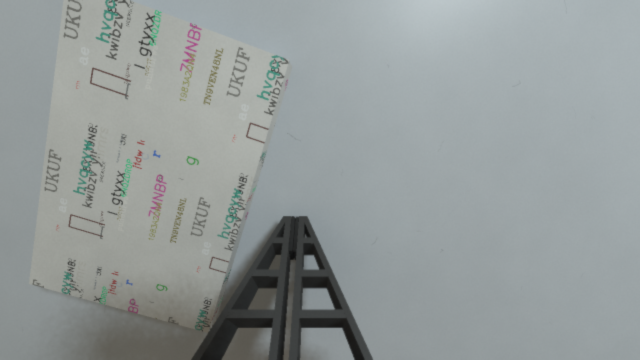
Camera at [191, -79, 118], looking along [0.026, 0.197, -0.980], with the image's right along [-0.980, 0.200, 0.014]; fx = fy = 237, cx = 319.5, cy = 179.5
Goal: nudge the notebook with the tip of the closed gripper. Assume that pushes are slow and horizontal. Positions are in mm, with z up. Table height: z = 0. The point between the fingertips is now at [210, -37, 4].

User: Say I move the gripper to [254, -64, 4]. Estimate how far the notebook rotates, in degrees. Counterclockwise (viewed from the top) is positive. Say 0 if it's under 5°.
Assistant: 0

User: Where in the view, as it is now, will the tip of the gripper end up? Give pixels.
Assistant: [195, 189]
